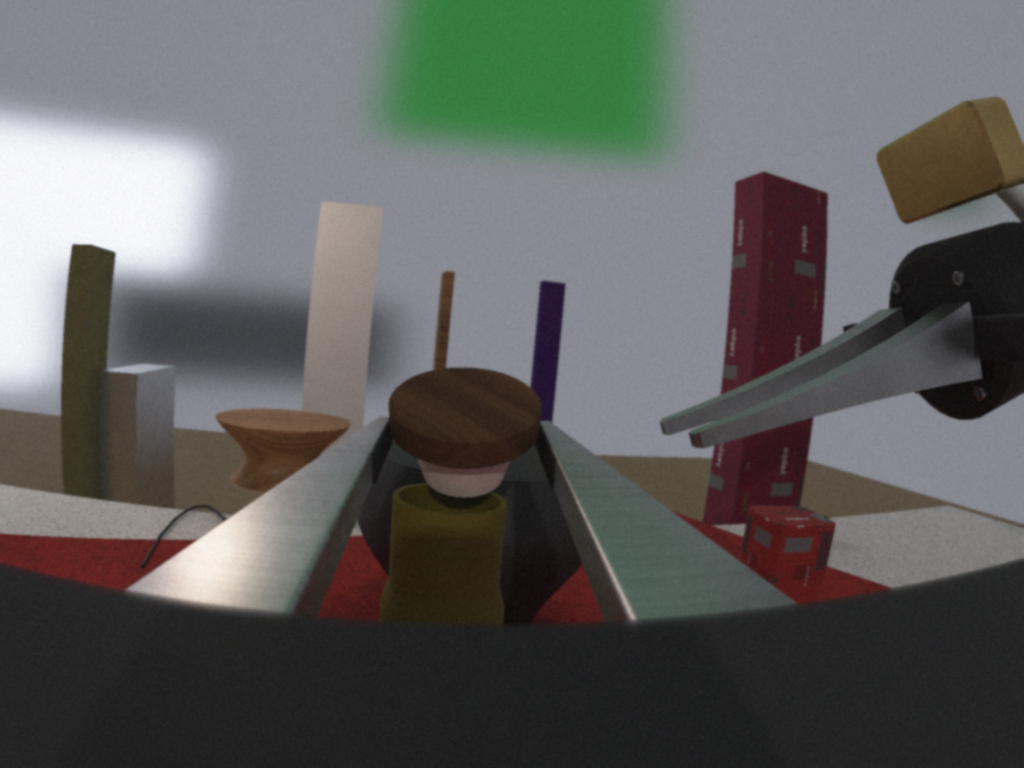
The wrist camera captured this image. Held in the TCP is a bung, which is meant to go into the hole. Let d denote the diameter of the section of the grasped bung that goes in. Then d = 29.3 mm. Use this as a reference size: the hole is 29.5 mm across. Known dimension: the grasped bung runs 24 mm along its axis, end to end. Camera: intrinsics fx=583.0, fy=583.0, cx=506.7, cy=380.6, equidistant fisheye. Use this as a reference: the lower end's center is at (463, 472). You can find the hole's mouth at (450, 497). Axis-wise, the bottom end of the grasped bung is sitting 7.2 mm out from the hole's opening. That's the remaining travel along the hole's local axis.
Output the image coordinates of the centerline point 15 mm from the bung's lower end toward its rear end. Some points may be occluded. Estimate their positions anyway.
(464, 428)

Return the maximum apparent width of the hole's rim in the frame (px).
103 px

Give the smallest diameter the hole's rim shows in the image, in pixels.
27 px

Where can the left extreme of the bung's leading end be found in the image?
(423, 471)

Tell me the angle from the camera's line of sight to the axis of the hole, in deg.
74.5°

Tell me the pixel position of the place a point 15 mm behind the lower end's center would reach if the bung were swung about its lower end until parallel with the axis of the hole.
(467, 421)

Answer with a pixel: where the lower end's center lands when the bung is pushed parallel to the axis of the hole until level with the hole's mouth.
(461, 496)

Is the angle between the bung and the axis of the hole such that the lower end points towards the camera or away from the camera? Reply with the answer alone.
away

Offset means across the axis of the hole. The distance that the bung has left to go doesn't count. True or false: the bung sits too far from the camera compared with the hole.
True

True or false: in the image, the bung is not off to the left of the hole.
True

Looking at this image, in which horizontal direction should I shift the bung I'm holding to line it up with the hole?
To the left.

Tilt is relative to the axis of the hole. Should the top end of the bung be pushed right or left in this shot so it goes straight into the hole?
Right.

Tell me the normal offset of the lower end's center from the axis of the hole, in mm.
4.0 mm
